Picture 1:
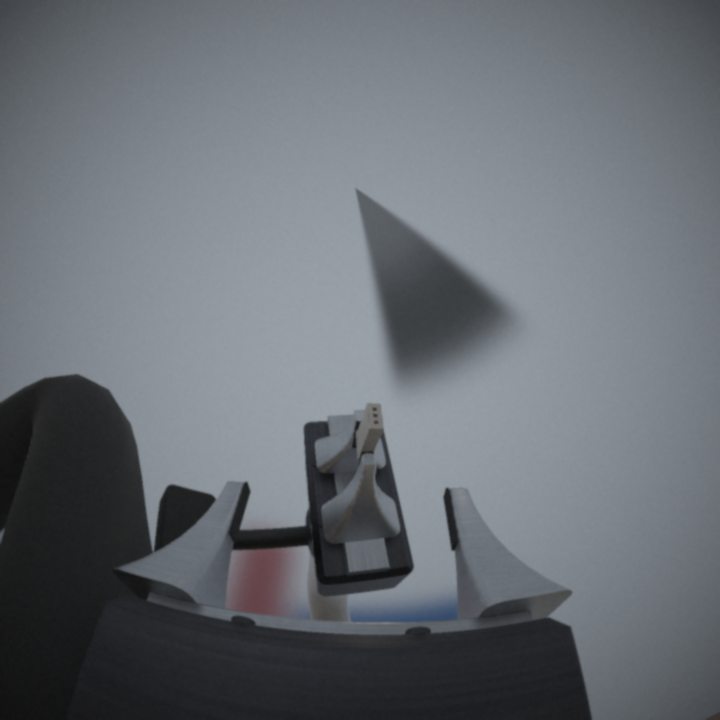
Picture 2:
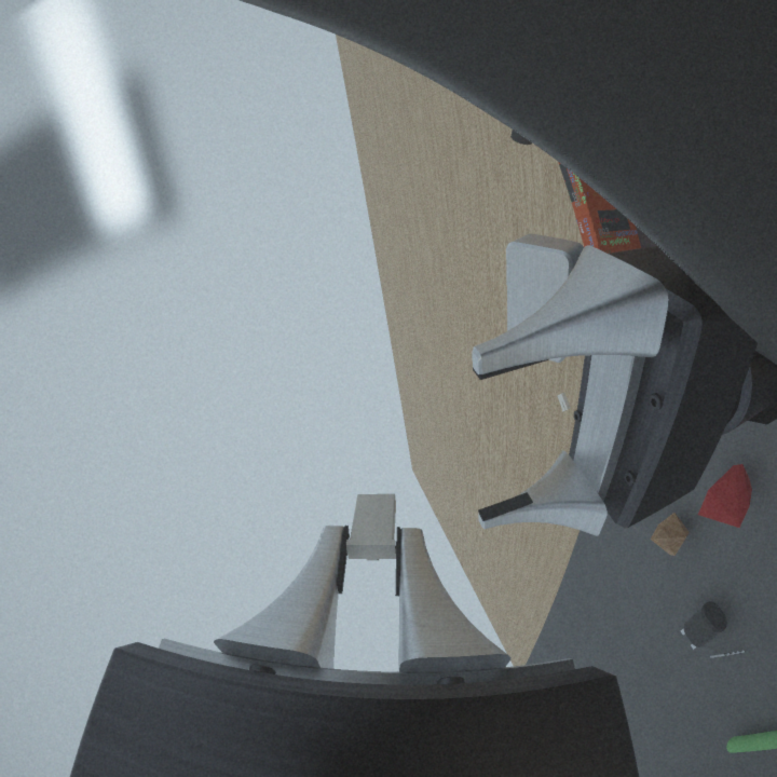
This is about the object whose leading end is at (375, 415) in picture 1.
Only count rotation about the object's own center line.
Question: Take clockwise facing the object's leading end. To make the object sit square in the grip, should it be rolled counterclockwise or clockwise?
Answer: Counterclockwise

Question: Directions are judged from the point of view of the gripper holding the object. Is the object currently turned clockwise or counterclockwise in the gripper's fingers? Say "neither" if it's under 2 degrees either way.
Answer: Counterclockwise

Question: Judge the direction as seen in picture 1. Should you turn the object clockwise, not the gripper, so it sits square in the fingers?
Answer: No
